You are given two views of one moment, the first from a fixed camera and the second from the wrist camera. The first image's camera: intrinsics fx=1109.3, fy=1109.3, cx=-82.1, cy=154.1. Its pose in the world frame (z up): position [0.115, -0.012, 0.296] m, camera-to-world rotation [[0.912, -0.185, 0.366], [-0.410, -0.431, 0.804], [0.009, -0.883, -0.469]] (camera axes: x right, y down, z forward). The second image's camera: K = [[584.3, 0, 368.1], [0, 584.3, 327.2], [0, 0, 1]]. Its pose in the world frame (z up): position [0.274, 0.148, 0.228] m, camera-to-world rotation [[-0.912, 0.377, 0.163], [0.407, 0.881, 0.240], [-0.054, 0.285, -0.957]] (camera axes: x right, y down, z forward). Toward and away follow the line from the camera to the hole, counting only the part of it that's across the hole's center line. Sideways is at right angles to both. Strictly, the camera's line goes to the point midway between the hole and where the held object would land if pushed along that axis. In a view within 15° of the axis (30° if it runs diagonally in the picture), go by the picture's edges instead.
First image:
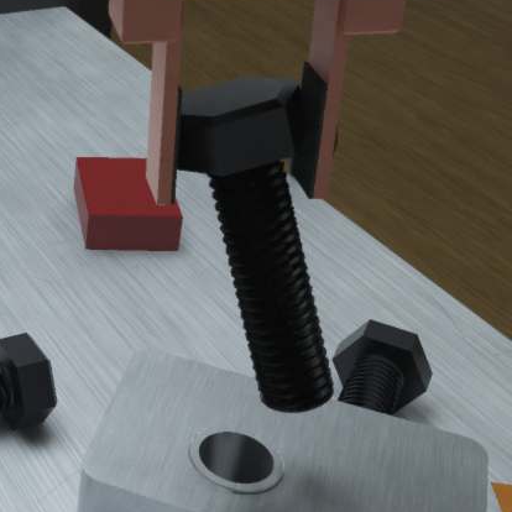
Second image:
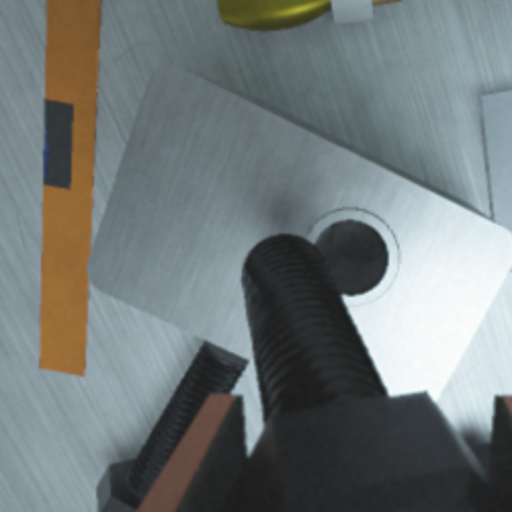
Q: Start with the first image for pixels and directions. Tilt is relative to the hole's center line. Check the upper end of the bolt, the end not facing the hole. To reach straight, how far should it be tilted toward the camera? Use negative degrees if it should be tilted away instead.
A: 5°
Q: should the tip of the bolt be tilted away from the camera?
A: yes
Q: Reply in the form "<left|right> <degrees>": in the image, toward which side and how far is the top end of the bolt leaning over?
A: left 21
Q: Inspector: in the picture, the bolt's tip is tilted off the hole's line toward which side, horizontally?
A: Right
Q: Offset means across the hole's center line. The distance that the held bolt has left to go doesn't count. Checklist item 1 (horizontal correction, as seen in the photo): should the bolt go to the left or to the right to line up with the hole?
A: Left
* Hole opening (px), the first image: [236, 456]
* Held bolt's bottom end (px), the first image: [297, 395]
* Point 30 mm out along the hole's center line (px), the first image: [251, 373]
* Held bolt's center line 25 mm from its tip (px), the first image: [278, 314]
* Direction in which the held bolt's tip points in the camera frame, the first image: [0.29, 0.92, 0.25]
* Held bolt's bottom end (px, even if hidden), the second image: [284, 272]
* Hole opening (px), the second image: [350, 258]
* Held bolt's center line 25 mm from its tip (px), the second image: [299, 323]
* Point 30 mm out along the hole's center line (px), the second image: [339, 282]
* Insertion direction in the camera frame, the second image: [0.05, -0.29, 0.96]
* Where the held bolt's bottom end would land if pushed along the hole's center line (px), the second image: [300, 255]
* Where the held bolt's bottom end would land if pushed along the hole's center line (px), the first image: [283, 459]
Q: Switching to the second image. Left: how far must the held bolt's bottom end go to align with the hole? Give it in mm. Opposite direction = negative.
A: -13.4
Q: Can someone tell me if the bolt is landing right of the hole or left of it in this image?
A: It's landing left of it.
